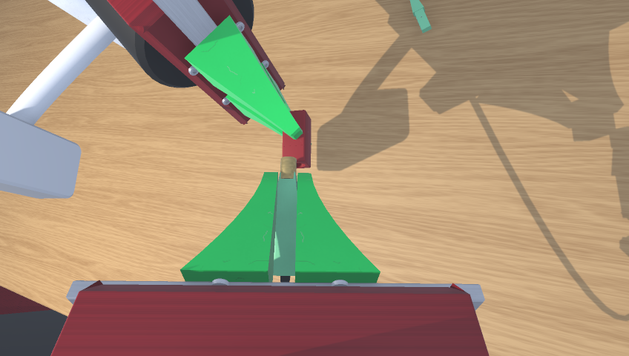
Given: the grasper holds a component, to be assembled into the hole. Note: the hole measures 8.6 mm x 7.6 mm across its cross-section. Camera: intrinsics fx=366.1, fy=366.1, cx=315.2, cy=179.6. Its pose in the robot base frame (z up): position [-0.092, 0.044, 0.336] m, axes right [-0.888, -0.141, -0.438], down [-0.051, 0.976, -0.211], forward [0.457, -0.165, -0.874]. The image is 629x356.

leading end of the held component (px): [288, 158]
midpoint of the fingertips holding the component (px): [287, 175]
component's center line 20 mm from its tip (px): [287, 205]
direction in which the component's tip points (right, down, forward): [0.01, -0.97, 0.22]
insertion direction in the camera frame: [0.00, -0.98, 0.21]
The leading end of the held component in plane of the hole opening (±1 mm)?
yes
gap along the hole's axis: 0.2 mm
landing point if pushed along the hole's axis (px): [288, 158]
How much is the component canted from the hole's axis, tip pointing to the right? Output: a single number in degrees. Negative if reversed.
0
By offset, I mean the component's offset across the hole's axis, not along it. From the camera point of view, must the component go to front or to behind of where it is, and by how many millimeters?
To behind, 11.6 mm
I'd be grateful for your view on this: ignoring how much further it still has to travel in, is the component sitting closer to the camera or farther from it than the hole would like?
closer
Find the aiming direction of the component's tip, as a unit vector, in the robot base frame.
[0.14, -0.99, 0.01]
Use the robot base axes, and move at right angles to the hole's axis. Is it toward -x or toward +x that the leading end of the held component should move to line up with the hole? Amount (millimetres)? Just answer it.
+x, 2.6 mm
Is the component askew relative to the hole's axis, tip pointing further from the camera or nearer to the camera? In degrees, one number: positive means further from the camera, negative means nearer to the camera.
+1
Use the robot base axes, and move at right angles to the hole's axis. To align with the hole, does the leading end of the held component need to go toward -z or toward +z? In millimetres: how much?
-z, 11.9 mm
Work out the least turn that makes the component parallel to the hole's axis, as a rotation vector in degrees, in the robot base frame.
[-1, 0, 0]
